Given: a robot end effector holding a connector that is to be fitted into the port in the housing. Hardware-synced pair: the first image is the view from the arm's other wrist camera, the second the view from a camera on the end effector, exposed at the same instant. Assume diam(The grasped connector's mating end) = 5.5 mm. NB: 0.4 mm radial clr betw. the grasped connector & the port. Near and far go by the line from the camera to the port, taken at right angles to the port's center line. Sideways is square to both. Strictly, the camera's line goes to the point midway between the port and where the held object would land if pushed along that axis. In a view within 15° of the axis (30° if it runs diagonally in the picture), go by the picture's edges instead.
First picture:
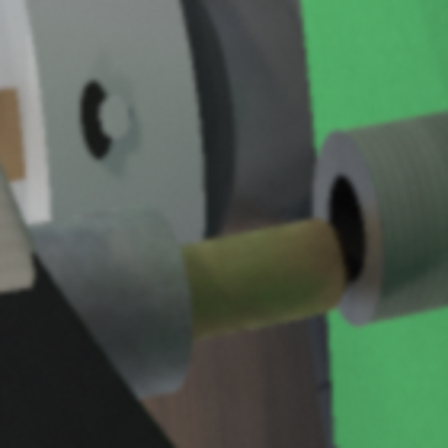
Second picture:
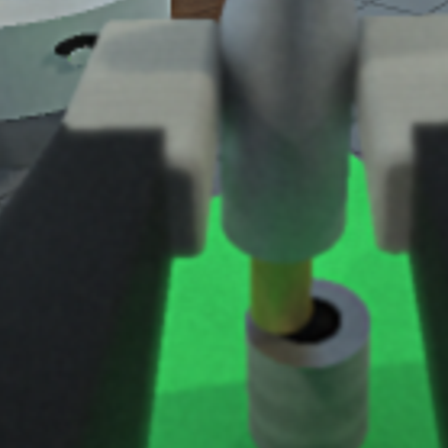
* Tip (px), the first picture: (336, 261)
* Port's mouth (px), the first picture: (347, 228)
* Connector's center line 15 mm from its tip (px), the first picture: (90, 310)
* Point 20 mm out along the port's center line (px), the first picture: (2, 283)
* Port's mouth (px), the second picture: (307, 320)
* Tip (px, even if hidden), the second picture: (280, 316)
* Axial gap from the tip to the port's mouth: 0.3 mm
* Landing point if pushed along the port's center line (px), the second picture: (280, 319)
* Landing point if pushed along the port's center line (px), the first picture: (341, 260)

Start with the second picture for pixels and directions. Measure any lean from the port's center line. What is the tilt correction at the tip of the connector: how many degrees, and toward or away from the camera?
5° toward the camera

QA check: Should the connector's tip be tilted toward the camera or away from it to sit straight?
The tip should be tilted 5° toward the camera.

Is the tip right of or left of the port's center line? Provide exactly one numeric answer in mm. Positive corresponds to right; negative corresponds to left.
-2.5

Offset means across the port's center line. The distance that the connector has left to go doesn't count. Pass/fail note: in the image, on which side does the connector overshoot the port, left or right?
Left

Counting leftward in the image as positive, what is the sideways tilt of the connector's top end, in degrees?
-2°

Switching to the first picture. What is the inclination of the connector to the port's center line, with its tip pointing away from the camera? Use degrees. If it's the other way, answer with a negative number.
5
